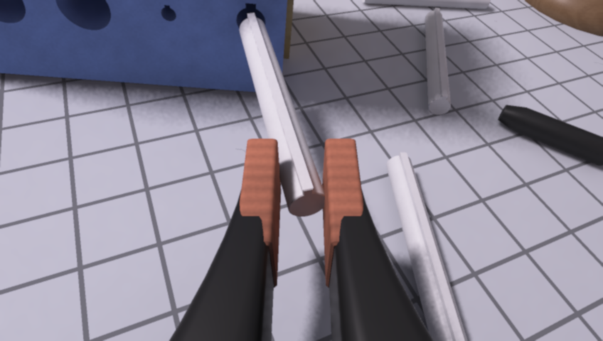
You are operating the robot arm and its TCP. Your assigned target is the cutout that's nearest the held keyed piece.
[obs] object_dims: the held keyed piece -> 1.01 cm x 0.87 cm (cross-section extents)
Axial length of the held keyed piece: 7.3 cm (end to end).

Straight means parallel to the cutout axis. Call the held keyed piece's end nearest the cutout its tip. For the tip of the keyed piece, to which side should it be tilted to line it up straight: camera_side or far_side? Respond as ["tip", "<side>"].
["tip", "camera_side"]
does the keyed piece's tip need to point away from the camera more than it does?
no
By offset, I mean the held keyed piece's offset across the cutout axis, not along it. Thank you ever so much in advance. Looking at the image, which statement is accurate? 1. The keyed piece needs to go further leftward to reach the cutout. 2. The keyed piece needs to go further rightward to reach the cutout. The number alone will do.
1
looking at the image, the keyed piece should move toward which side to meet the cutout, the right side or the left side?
the left side
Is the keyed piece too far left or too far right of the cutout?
right
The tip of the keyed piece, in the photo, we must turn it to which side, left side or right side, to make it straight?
right
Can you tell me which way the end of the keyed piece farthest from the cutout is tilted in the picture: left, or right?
Right
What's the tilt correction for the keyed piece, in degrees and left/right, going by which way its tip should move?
13.6° right
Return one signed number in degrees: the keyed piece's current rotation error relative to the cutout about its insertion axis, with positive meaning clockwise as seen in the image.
-5.4
